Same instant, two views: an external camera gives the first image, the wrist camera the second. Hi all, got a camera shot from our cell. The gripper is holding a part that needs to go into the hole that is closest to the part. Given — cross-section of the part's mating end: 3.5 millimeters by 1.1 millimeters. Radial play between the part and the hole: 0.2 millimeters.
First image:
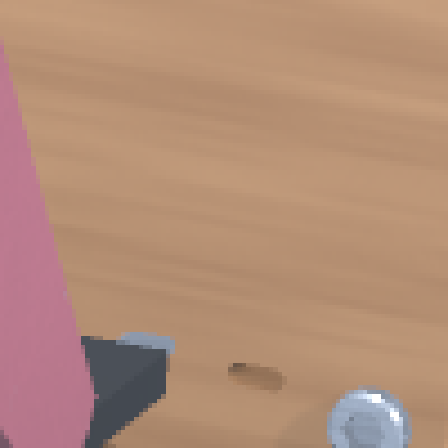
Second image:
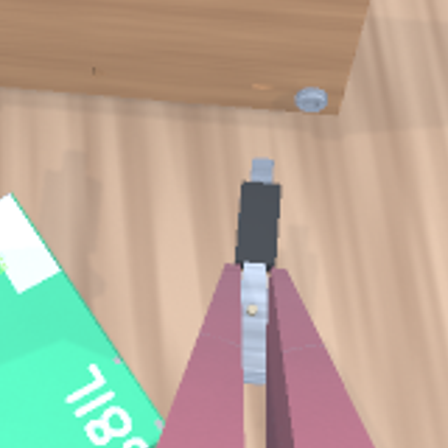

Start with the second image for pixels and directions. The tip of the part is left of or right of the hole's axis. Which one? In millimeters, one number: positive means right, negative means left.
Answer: 0.7
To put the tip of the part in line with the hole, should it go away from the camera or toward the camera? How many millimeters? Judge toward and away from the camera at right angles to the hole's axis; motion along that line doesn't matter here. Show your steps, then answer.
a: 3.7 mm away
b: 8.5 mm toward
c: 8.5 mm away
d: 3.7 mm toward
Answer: The second image: tip at (263, 160), hole at (264, 86)
The first image: tip at (151, 341), hole at (256, 377)
Let g be the gap along the axis, d the offset away from the second image's camera, and s the offset to the right in the second image
s ≈ 0.7 mm
In the second image it looks 11.7 mm out along the axis: 0.81 g + 0.59 d = 11.7
In the first image it looks -5.9 mm across the axis (down is positive): 0.75 d + 0.66 s = -5.9
Solving: g = 20.6 mm, d = -8.5 mm
So: c
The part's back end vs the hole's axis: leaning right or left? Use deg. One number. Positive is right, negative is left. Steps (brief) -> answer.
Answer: Tip at (263, 160)
30 mm back along its center line: (249, 330)
If it were straight, that would be at (250, 327)
The difference has a component of 0.7 px left
At about 6.71 px/mm, that's 0.7 / 6.71 = 0.1 mm
Its back end leans asin(0.1 / 30) = 0° that way
So: 0
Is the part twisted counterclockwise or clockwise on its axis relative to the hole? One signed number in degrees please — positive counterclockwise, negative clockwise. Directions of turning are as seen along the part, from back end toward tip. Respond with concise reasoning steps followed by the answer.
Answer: Across its tip, its midline runs from (252, 159) to (274, 160)
Matched to the hole, that would run from (252, 159) to (273, 161)
So it's rolled about 1° counterclockwise
So: 1
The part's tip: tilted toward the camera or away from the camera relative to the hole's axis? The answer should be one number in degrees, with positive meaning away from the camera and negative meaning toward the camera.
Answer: -2
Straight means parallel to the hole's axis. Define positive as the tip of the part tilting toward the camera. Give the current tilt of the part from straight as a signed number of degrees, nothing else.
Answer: 2
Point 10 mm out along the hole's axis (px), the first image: (200, 417)
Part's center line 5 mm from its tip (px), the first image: (121, 364)
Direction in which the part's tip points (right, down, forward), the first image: [0.50, -0.29, 0.82]
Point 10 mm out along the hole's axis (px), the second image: (261, 133)
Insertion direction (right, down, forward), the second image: [0.14, -0.89, 0.44]
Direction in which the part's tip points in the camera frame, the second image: [0.14, -0.90, 0.41]
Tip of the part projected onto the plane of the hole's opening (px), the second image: (270, 57)
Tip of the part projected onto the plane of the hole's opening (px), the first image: (267, 259)
